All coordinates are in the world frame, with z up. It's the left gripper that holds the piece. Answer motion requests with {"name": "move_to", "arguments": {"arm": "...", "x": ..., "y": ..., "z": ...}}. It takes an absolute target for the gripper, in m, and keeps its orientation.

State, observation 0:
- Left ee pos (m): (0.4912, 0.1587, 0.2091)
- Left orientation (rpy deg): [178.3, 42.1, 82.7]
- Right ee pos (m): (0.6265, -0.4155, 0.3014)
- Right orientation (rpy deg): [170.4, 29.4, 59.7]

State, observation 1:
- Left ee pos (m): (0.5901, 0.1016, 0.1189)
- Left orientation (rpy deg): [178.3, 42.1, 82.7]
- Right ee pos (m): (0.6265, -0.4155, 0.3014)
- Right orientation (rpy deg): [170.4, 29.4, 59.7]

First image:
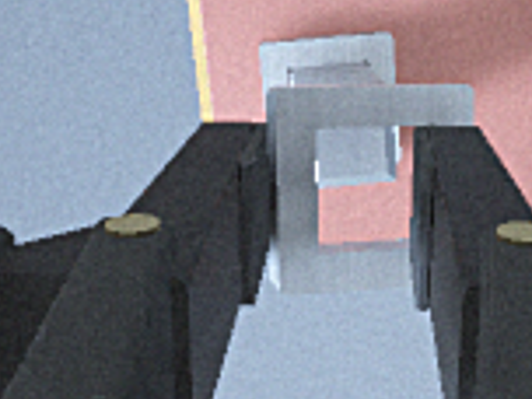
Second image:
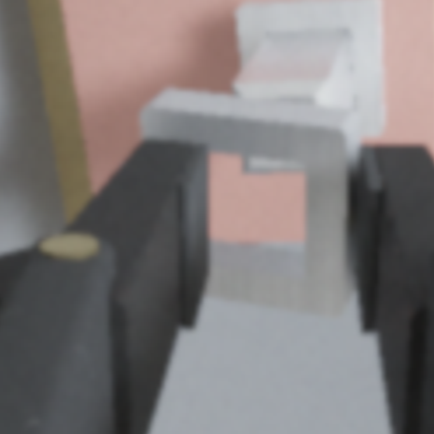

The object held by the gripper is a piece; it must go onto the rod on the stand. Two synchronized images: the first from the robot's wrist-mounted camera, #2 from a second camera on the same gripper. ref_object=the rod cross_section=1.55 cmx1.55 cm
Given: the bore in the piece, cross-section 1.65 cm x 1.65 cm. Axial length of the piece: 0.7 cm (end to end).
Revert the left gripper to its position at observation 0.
{"name": "move_to", "arguments": {"arm": "left", "x": 0.4912, "y": 0.1587, "z": 0.2091}}
